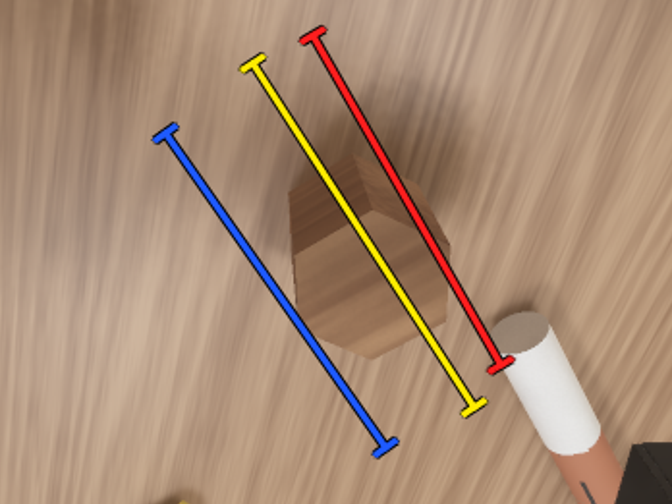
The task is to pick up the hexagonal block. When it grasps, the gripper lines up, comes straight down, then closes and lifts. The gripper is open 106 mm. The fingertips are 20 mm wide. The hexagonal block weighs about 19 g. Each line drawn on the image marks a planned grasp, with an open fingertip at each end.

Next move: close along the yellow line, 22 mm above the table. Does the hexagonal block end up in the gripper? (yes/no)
yes
